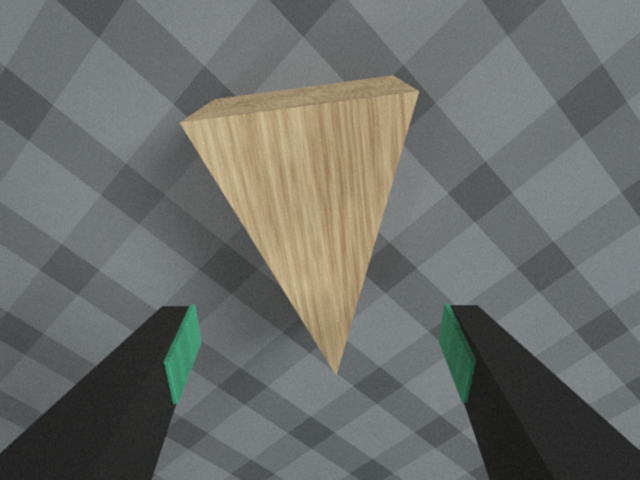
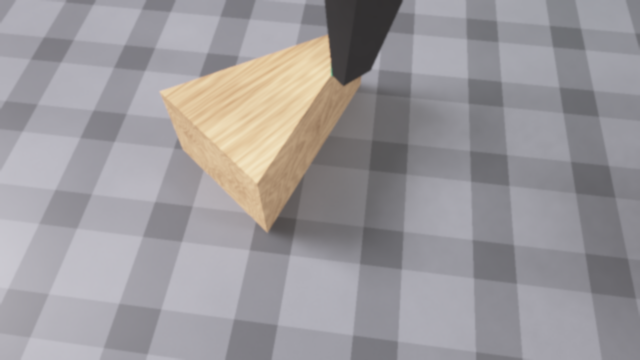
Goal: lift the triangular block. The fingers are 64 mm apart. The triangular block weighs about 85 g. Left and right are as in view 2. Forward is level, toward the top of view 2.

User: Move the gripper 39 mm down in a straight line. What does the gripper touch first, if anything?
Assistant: Nothing
